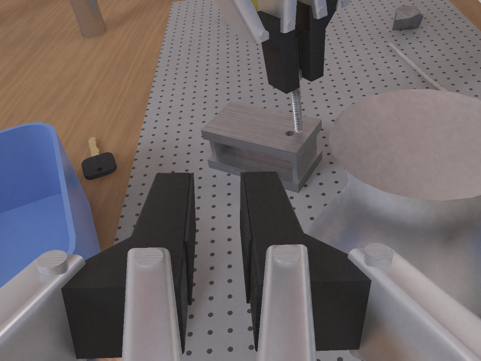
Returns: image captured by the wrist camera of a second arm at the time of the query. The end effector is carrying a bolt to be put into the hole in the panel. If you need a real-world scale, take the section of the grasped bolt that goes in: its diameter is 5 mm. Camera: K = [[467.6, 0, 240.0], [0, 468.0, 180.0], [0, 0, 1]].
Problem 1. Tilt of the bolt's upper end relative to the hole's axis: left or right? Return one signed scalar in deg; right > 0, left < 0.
-1
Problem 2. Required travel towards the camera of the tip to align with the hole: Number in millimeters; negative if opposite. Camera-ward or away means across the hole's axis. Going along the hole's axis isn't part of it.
-0.8
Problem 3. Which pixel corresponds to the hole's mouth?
(289, 133)
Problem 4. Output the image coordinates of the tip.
(299, 130)
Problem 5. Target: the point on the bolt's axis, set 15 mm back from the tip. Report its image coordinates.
(297, 107)
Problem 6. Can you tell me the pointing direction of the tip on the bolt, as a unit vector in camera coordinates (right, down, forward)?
[0.15, 0.77, 0.62]
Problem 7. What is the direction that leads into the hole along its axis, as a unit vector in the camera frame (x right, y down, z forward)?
[0.13, 0.75, 0.64]
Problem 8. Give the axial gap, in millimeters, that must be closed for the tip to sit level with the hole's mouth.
2.2 mm
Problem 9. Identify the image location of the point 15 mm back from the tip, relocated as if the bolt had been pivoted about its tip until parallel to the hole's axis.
(297, 107)
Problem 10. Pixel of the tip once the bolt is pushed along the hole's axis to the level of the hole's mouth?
(299, 133)
